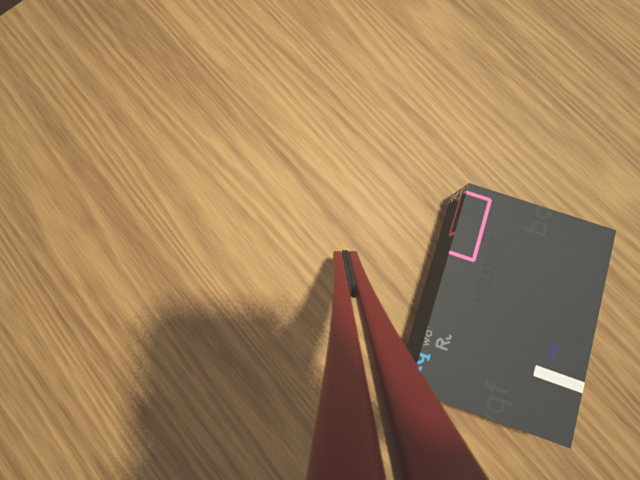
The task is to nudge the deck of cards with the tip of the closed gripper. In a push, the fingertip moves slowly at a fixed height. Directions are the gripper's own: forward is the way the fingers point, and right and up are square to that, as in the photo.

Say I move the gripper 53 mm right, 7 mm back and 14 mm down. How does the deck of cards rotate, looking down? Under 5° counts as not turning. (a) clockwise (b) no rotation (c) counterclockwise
b
